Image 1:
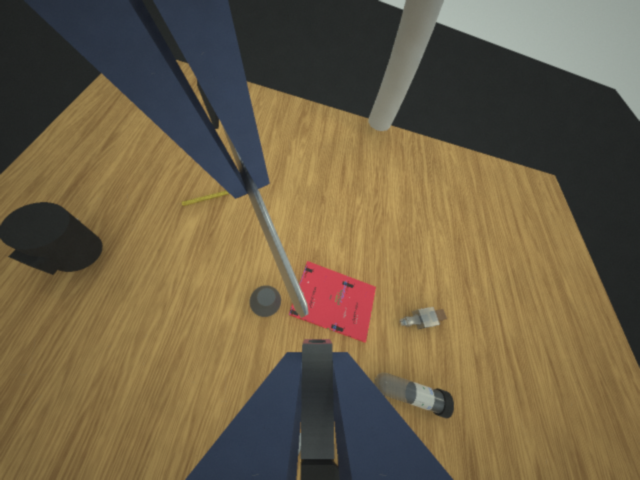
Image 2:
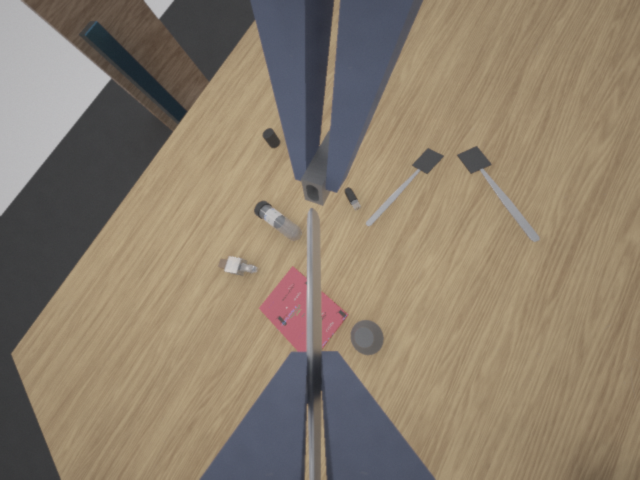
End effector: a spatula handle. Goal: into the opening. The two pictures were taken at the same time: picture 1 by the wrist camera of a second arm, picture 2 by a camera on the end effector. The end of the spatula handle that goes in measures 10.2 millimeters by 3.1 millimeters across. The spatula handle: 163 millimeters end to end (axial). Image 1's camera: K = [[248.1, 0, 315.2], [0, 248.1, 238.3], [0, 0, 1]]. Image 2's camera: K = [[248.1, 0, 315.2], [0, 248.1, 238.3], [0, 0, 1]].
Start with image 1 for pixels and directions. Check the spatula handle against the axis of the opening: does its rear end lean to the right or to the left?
left
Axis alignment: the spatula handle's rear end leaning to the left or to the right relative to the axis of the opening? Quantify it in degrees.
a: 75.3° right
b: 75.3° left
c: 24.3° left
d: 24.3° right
c
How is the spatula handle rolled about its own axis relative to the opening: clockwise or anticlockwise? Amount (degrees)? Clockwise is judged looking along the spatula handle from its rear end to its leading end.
24.1° anticlockwise
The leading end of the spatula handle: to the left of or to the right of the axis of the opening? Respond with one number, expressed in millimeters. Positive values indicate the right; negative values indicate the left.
-5.2
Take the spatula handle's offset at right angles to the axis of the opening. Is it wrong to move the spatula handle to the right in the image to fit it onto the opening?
No
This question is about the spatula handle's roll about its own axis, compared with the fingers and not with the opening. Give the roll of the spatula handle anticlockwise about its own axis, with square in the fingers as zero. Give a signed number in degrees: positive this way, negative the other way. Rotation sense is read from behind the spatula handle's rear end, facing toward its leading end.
+28.7
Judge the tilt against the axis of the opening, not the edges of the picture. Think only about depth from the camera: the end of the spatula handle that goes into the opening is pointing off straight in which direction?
Toward the camera
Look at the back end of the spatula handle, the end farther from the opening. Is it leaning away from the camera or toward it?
Away
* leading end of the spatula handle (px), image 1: (304, 316)
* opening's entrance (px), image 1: (317, 341)
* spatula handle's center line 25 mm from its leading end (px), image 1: (282, 263)
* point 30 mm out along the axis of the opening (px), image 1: (317, 269)
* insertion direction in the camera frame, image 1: [0.00, 0.96, -0.30]
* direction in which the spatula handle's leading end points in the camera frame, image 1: [0.41, 0.86, -0.29]
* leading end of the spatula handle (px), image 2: (313, 210)
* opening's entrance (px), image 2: (312, 193)
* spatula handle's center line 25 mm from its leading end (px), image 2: (314, 256)
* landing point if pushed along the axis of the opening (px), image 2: (321, 195)
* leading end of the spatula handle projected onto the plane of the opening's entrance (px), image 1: (304, 341)
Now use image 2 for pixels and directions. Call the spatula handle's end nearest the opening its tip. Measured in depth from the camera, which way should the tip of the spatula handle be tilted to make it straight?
Toward the camera
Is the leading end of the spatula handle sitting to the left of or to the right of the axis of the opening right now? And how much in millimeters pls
4.7 mm right
